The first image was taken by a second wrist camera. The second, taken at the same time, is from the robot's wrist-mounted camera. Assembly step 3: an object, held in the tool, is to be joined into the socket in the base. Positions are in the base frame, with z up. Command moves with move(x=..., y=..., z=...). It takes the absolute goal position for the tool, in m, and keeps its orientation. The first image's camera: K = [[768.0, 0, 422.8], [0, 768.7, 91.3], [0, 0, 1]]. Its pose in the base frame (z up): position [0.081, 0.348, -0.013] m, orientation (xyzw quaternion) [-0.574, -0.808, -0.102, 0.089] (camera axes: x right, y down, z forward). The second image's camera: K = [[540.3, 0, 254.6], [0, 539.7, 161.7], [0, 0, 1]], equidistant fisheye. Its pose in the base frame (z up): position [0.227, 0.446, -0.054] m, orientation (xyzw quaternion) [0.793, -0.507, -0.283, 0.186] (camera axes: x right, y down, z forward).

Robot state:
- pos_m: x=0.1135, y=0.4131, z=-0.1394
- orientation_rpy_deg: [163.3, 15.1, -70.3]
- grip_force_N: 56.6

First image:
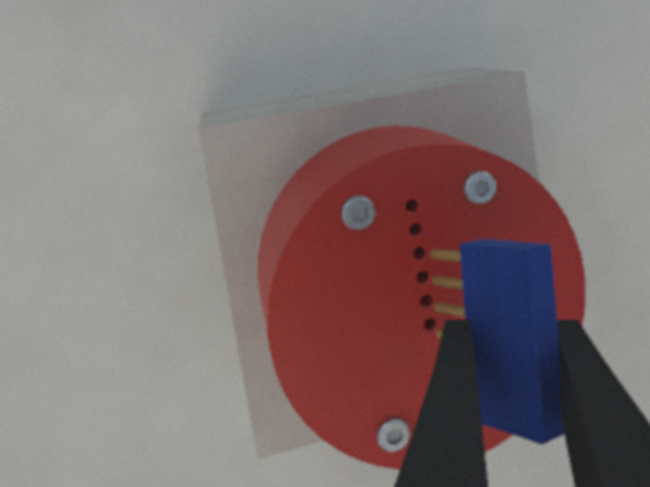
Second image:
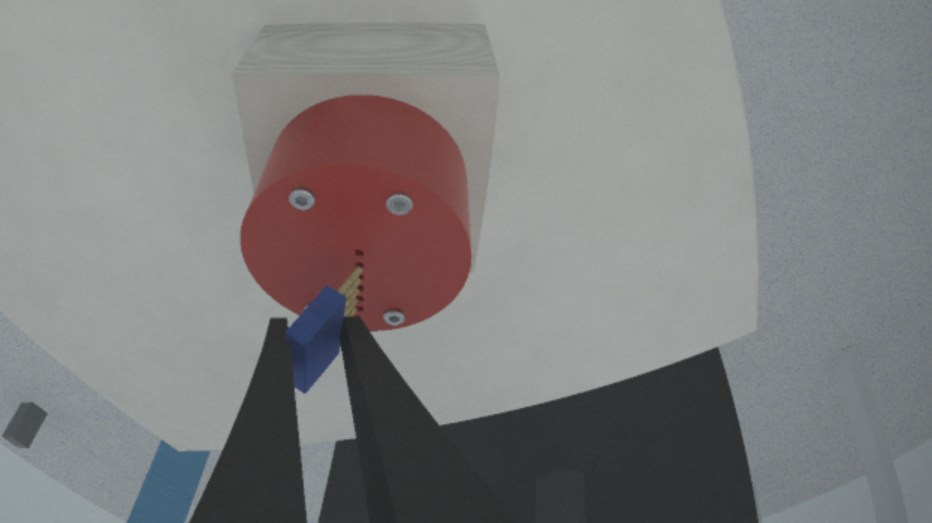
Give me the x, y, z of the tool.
x=0.1135, y=0.4131, z=-0.1394
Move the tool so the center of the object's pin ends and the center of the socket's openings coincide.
move(x=0.1066, y=0.4100, z=-0.1506)
